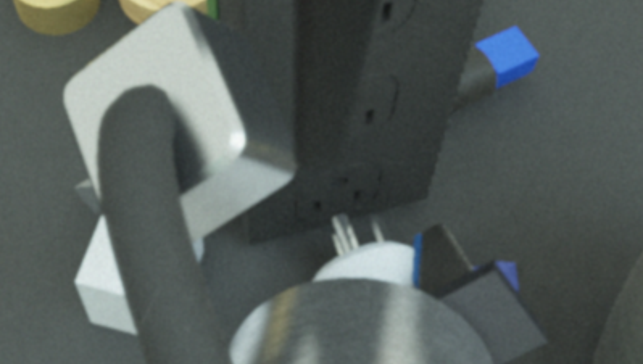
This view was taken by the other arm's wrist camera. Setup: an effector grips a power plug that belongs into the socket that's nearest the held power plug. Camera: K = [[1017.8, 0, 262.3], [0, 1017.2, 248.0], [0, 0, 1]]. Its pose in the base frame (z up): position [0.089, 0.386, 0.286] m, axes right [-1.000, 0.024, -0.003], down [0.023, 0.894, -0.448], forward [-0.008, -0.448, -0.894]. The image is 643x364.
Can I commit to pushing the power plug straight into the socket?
No. Turn the power plug 35 degrees clockwise, as seen from its back end. Then guide it straight in.
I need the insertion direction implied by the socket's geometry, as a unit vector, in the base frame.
[0.26, -0.96, 0.00]
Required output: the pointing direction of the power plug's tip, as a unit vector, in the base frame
[0.26, -0.96, 0.01]
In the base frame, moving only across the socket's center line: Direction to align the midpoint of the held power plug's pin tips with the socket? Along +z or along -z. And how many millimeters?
0.3 mm +z
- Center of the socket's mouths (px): (337, 193)
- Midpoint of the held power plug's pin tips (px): (348, 221)
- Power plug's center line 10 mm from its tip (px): (359, 251)
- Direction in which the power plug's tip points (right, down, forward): [-0.29, -0.86, 0.42]
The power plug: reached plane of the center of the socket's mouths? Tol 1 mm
No
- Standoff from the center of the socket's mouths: 9.9 mm
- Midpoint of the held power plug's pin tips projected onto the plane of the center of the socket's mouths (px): (337, 193)
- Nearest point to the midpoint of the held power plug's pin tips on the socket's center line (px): (348, 221)
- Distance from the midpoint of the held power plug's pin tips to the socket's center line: 0.3 mm
